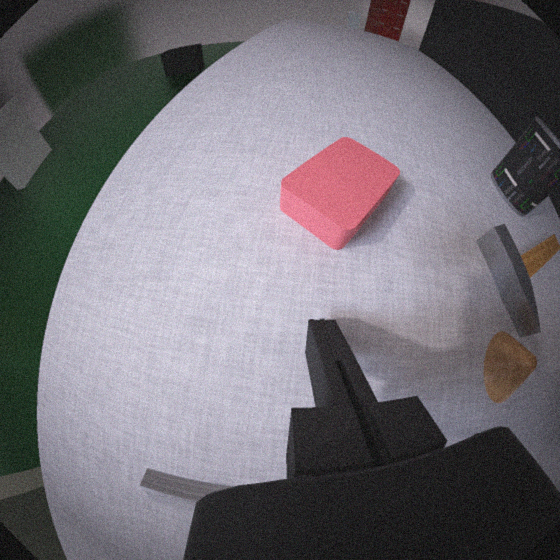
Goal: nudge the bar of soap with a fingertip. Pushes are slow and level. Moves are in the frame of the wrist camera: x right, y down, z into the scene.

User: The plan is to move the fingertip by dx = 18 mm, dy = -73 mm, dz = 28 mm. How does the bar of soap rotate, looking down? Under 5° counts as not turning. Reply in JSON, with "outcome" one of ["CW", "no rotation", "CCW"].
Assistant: {"outcome": "no rotation"}

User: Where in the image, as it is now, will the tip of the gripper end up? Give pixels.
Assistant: (339, 207)

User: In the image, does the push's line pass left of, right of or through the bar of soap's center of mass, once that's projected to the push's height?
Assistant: Through it
